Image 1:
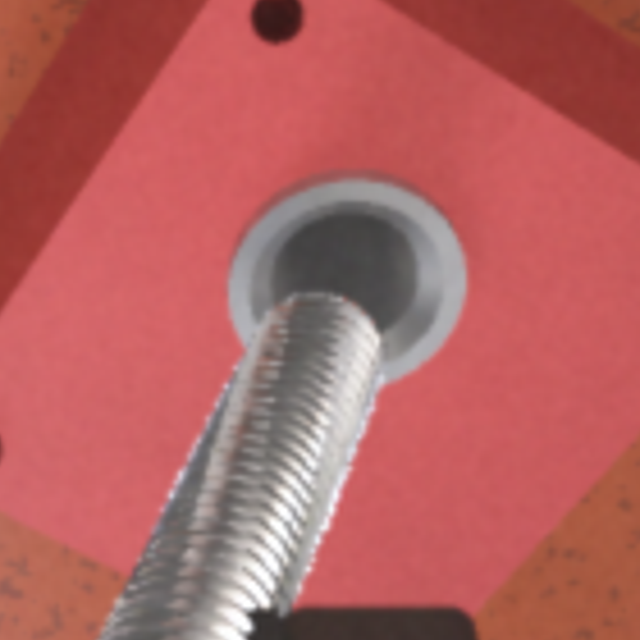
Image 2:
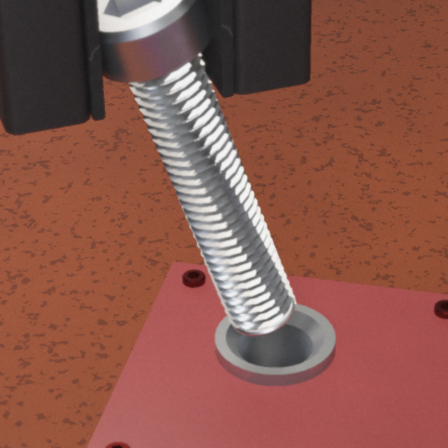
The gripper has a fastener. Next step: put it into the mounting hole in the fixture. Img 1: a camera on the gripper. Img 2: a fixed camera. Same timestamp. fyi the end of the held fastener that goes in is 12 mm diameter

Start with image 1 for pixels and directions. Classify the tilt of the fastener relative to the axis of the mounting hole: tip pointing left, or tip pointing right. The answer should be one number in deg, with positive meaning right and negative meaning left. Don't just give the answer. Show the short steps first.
Tip at (320, 350)
30 mm back along its center line: (234, 542)
If it were straight, that would be at (356, 550)
The difference has a component of 118.9 px left
At about 13.46 px/mm, that's 118.9 / 13.46 = 8.8 mm
Its rear end leans asin(8.8 / 30) = 17° that way, so its tip points right
Final answer: 17

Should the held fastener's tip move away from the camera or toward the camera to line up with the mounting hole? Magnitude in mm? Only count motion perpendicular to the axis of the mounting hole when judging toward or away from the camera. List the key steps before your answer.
Image 1: tip at (320, 350), mounting hole at (346, 290)
Image 2: tip at (263, 312), mounting hole at (275, 336)
Let g be the gap along the axis, d the offset away from image 1's camera, and s the offset to the right in image 1
s ≈ -3.2 mm
In image 1 it looks 4.6 mm out along the axis: 0.48 g + 0.88 d + 0.02 s = 4.6
In image 2 it looks 4.1 mm out along the axis: 0.8 g - 0.5 d + 0.34 s = 4.1
Solving: g = 7.3 mm, d = 1.3 mm
Final answer: 1.3 mm toward
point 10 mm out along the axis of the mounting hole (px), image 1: (358, 345)
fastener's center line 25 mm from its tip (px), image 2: (219, 204)
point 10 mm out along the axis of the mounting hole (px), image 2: (274, 290)
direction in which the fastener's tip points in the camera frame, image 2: [0.32, 0.76, 0.57]
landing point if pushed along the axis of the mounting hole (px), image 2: (263, 346)
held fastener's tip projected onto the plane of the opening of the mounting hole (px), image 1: (313, 310)

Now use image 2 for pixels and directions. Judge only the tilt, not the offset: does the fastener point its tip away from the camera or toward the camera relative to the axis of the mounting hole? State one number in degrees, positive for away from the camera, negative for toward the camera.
7

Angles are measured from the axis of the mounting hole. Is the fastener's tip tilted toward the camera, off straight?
No.
